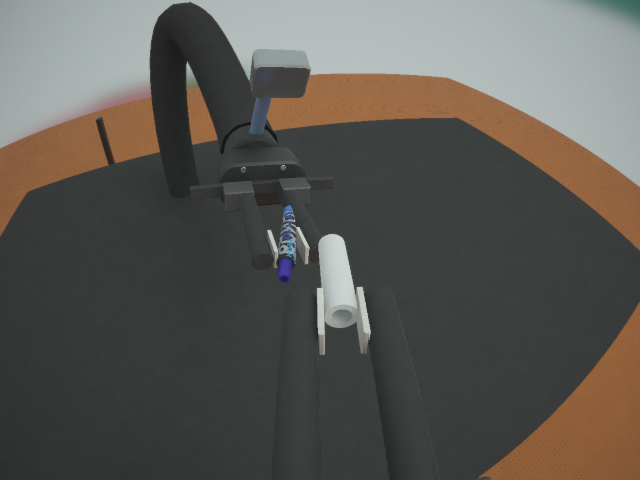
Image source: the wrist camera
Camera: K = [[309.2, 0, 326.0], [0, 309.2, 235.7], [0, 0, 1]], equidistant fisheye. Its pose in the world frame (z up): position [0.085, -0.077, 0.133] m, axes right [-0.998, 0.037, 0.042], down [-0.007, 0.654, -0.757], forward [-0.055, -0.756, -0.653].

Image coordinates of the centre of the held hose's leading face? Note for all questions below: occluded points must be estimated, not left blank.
(331, 245)
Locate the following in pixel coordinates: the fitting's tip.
(284, 279)
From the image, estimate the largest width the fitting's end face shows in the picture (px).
11 px
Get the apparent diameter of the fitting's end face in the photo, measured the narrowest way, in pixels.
8 px
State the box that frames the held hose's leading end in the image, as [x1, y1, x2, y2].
[318, 233, 344, 255]
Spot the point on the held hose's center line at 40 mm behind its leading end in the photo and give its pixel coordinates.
(339, 303)
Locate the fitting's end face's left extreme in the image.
(278, 278)
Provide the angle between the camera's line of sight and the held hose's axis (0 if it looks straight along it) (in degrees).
35°
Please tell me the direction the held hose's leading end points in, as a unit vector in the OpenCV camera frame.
[-0.07, -0.54, 0.84]
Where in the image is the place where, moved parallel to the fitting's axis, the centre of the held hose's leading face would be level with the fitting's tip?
(331, 243)
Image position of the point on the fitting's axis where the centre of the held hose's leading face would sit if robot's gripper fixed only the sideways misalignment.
(283, 280)
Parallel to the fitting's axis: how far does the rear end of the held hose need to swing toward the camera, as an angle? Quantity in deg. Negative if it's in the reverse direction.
0
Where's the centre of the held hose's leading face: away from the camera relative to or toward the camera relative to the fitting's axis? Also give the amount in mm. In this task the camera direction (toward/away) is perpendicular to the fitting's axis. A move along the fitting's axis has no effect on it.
Toward, 23.7 mm
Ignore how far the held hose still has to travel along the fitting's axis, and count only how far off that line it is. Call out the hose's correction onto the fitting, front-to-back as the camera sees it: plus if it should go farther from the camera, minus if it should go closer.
+23.7 mm
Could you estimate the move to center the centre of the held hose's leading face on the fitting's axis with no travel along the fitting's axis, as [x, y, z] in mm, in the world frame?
[24.4, 3.2, -23.1]
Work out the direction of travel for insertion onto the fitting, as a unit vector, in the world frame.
[0.00, -0.99, -0.14]
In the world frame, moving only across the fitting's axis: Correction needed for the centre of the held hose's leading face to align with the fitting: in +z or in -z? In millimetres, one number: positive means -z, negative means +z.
23.1
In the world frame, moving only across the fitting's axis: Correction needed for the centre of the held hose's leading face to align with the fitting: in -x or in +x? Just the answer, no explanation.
+x
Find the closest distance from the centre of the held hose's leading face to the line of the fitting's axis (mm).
33.8 mm
